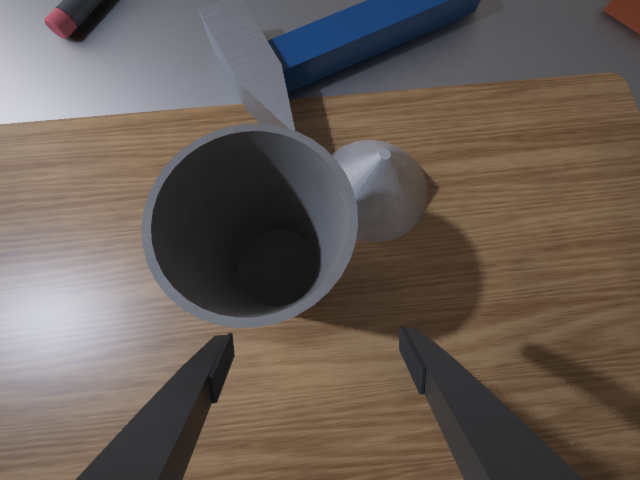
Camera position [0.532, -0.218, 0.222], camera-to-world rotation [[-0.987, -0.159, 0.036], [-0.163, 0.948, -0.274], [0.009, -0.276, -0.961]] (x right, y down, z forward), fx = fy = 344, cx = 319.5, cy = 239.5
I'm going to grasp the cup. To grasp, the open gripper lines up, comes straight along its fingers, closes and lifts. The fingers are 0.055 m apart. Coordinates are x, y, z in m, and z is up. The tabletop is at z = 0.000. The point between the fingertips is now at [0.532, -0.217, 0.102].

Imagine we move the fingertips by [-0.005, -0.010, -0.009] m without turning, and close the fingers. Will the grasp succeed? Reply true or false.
false

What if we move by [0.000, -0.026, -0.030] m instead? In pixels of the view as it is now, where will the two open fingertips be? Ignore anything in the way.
[263, 281] and [389, 276]

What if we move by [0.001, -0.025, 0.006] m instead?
[244, 268] and [407, 262]
